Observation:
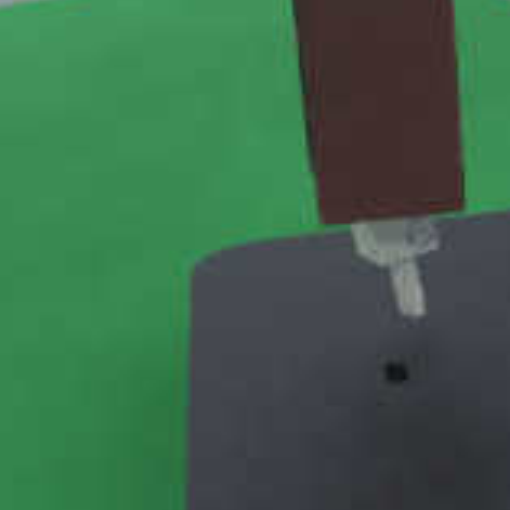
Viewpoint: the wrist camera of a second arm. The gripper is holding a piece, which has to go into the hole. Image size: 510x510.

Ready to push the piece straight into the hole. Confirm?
No. Tilt the piece's top 8° right and 7° to the near side, pivoting on its tip. Roll it 14° clockwise, as seen from its top. Shift the piece 2.3 mm left and 10.4 mm to the near side. Then guide it straight in.
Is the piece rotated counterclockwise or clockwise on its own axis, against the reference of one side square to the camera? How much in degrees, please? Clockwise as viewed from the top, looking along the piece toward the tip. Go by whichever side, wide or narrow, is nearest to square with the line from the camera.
Hard to tell from this view: somewhere between 5° clockwise and 32° counterclockwise. I'd look again from closer, or from another side.
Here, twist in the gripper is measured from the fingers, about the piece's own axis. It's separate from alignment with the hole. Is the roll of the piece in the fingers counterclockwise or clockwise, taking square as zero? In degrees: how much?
Unclear from this view: somewhere between 8° clockwise and 28° counterclockwise. A closer look or another angle would help.
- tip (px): (413, 311)
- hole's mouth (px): (396, 372)
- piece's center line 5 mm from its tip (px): (402, 266)
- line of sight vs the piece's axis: 74°
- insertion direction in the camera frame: [0.11, 0.90, 0.43]
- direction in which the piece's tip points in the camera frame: [0.24, 0.92, 0.31]
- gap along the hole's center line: 1.9 mm
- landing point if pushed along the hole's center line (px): (414, 328)
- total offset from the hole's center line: 10.7 mm
